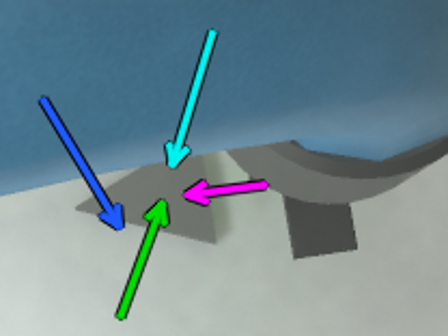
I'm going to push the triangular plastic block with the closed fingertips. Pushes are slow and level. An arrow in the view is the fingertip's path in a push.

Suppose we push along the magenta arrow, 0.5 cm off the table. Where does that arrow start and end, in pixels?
From (264, 185) to (187, 194)

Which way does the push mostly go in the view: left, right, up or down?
left

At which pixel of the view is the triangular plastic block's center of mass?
(163, 195)

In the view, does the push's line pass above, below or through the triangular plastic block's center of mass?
Through it

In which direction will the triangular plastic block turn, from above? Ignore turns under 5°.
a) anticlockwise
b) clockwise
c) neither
c
